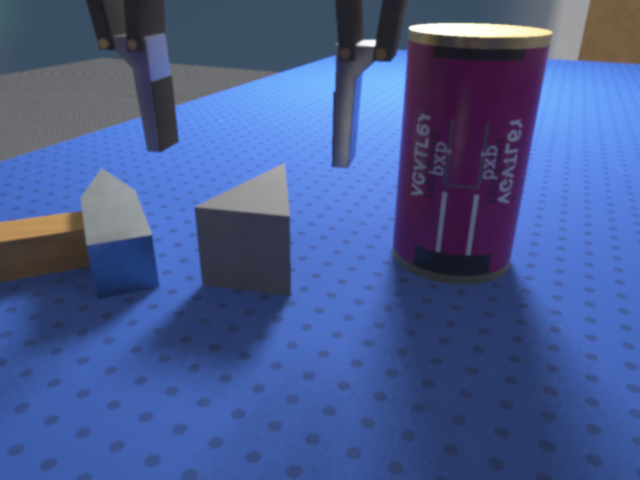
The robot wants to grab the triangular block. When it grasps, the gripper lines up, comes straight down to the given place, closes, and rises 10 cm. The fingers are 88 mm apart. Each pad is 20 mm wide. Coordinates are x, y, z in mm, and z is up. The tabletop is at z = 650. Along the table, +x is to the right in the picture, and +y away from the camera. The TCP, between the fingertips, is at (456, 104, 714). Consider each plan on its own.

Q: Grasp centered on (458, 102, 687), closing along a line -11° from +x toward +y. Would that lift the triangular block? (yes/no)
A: yes

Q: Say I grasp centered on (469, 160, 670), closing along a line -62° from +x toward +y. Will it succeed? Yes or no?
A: No

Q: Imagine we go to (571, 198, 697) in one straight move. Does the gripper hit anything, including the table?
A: Yes

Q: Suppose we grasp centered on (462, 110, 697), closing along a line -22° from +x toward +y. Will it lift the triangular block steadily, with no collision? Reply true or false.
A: false
